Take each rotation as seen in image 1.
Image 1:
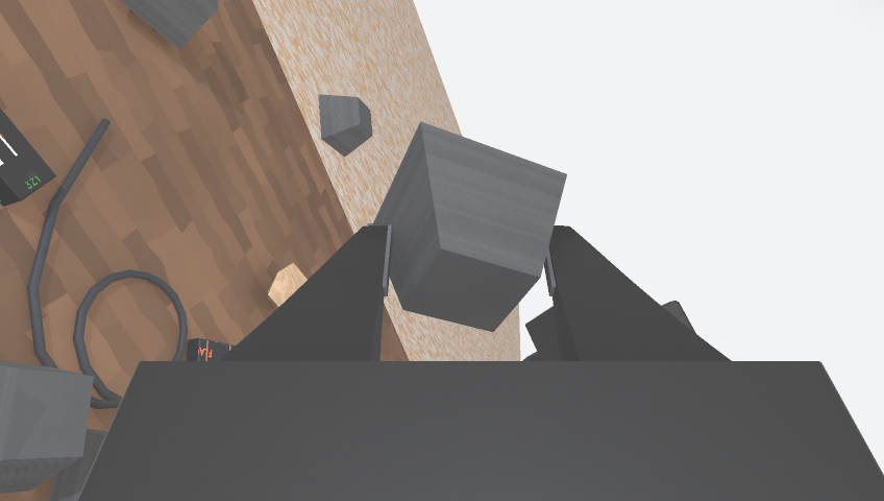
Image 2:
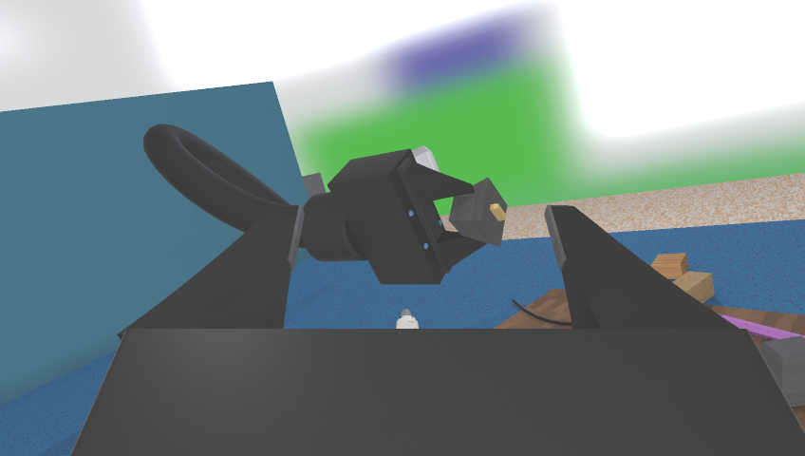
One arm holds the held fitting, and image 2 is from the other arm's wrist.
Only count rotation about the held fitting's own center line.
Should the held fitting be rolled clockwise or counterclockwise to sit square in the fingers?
Counterclockwise
